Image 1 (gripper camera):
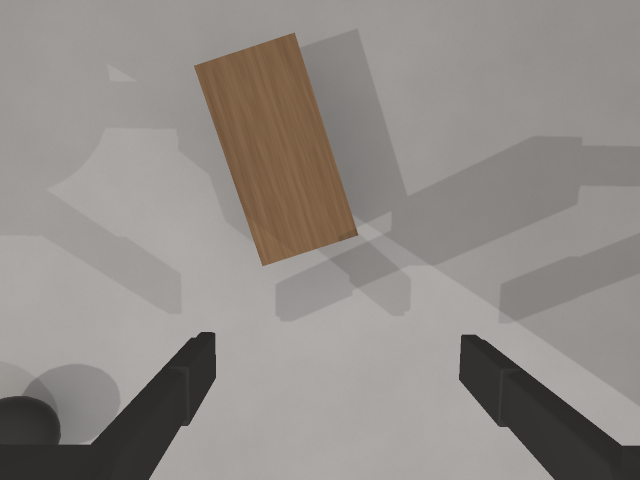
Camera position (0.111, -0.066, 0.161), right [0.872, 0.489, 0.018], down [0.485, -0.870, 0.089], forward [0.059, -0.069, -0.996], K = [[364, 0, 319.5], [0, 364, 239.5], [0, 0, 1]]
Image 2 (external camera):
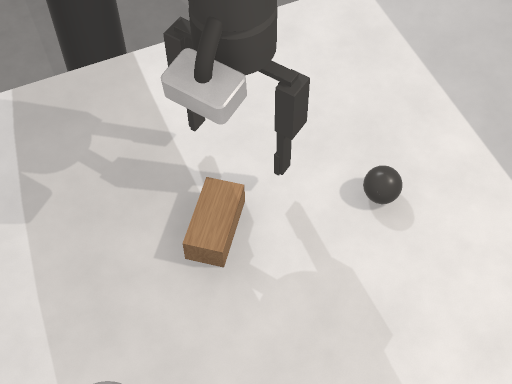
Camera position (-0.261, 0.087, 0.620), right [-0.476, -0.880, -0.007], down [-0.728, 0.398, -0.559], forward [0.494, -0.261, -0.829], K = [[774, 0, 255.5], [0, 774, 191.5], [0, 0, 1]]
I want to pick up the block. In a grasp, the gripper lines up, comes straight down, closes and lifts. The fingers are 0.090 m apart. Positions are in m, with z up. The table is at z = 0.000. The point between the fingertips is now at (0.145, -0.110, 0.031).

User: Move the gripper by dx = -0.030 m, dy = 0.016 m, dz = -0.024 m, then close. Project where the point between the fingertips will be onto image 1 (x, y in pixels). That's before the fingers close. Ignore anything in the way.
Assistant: (291, 268)

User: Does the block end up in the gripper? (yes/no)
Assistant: no
